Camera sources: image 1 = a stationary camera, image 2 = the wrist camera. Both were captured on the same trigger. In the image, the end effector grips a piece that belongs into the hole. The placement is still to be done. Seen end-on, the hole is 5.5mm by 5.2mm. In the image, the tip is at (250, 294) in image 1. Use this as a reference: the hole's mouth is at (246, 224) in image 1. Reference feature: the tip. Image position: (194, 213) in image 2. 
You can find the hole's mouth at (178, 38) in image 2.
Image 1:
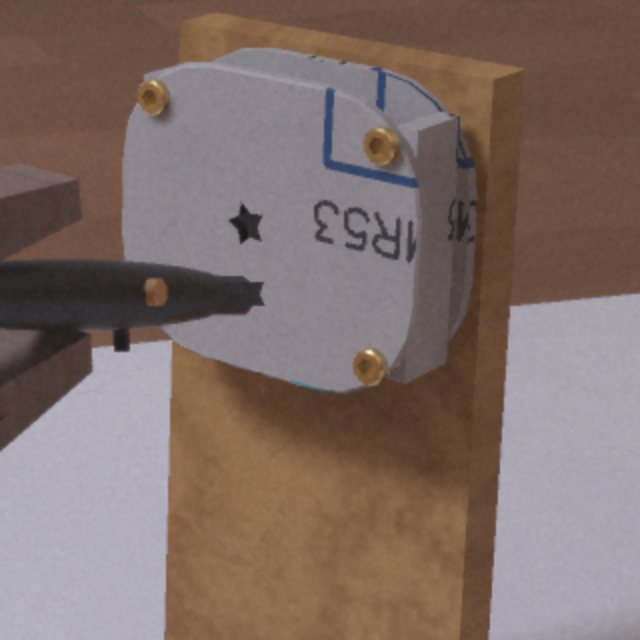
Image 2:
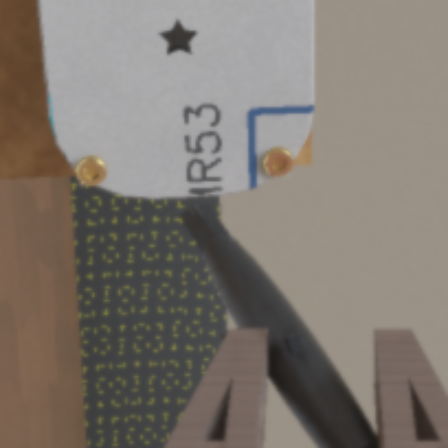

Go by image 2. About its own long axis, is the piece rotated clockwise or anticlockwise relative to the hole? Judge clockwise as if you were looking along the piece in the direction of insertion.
anticlockwise

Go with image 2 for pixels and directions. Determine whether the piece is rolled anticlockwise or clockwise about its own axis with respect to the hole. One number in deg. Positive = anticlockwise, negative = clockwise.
15

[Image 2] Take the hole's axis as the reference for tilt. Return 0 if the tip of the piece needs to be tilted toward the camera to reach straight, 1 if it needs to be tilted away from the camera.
1

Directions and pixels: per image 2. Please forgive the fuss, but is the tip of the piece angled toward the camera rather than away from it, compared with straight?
Yes

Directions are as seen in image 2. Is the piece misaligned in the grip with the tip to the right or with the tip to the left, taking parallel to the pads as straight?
left

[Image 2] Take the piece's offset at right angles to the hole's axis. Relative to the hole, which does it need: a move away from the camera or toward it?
toward

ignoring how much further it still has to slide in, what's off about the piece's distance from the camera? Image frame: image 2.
it's too far

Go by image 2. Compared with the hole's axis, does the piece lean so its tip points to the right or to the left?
left

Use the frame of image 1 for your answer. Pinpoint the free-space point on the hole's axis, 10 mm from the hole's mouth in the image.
(197, 243)

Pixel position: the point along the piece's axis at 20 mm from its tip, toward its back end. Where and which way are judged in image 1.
(157, 294)

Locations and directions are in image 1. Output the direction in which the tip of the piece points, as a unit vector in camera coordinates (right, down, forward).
[0.51, 0.07, 0.85]

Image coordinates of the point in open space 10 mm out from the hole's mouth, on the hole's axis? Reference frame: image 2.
(181, 62)

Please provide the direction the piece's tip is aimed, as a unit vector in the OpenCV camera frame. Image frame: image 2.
[-0.38, -0.53, 0.76]

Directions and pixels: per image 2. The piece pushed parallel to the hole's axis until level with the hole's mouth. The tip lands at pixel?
(187, 149)

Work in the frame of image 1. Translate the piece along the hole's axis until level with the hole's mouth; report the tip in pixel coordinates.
(360, 249)
